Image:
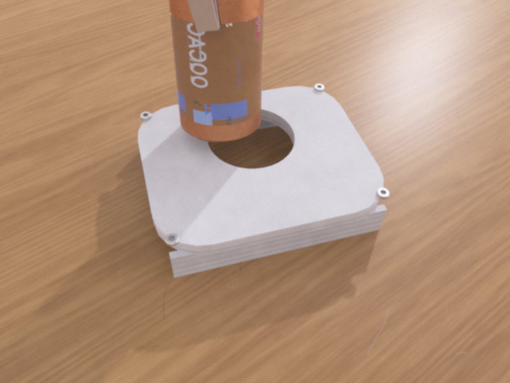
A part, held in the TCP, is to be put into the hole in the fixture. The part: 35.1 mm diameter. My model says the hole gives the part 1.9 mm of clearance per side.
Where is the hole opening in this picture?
[251, 136]
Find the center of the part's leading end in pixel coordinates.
[220, 123]
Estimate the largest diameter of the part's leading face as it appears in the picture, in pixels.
71
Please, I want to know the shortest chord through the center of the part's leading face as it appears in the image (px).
35
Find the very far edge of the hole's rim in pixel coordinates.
[250, 108]
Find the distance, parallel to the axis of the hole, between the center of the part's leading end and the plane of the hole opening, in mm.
4.2 mm
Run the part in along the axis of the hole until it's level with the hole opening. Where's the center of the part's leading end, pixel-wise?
[221, 131]
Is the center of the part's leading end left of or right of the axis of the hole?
Left
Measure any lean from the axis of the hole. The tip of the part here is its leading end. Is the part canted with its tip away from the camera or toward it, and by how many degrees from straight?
Tip toward the camera, 12°
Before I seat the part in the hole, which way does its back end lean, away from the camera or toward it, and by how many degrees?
Away from the camera, by 12 degrees.
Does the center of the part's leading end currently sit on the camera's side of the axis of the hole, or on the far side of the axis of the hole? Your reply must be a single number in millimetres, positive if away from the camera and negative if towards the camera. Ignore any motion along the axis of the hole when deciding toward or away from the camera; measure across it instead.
+3.6
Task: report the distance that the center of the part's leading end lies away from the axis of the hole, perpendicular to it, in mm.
13.8
